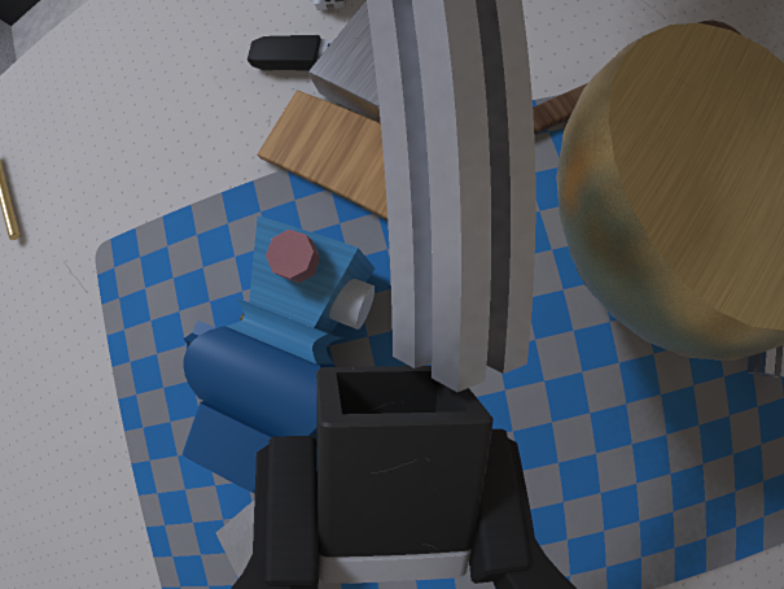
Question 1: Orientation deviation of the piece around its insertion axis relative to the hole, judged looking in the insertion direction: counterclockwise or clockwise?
counterclockwise

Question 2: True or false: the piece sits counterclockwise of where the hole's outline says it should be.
True.

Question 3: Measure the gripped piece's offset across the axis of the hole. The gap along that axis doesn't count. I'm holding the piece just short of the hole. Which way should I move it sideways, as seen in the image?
Left.

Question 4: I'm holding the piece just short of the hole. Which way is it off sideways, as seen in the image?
Right.

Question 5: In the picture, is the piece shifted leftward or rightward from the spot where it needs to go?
It's shifted rightward.

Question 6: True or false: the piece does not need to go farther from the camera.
True

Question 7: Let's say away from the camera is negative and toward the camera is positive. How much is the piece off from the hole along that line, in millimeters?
-6.3 mm

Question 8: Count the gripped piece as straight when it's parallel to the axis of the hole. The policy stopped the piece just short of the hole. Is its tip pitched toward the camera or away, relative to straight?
Its tip is pitched away from the camera.

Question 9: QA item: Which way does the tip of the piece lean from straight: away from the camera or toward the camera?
The tip leans 7.4° away from the camera.

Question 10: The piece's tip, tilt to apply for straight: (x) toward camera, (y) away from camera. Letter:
x

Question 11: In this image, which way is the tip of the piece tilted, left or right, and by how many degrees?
Right, 1.8 degrees

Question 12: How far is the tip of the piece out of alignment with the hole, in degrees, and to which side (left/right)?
1.8 degrees, right

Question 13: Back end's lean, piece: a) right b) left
b
